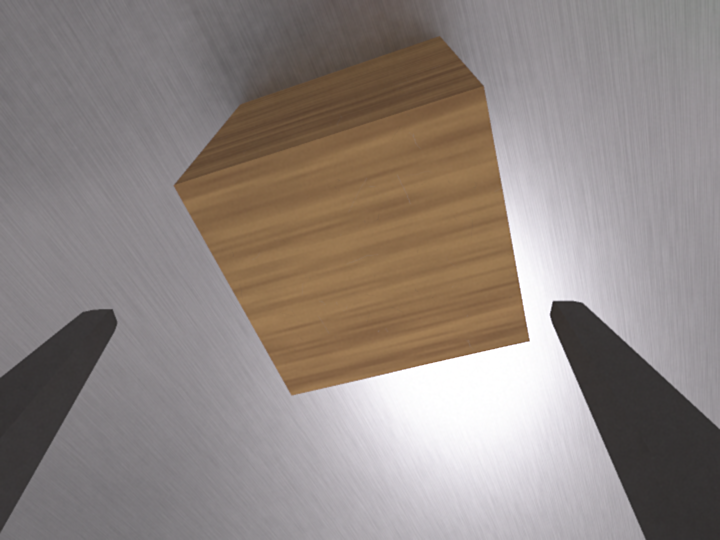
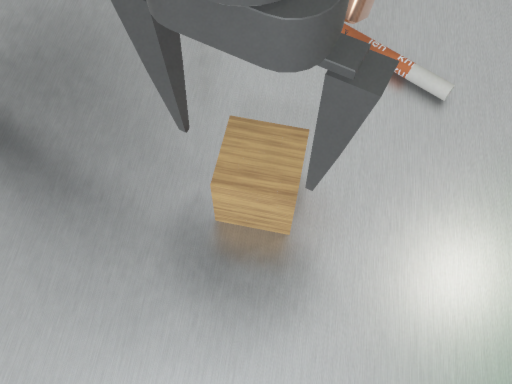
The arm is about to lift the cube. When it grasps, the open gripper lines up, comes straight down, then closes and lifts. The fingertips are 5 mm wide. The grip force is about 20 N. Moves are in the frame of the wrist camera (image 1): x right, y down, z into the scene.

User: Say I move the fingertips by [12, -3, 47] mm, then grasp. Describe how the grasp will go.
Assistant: It slips out as the fingers close.

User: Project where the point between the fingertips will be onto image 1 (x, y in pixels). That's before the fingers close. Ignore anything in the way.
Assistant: [378, 288]

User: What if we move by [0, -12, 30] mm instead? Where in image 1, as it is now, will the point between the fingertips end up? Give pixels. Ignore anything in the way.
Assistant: [336, 259]

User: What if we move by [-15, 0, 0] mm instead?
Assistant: [262, 311]

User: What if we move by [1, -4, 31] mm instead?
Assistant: [341, 286]

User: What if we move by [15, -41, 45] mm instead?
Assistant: [388, 165]
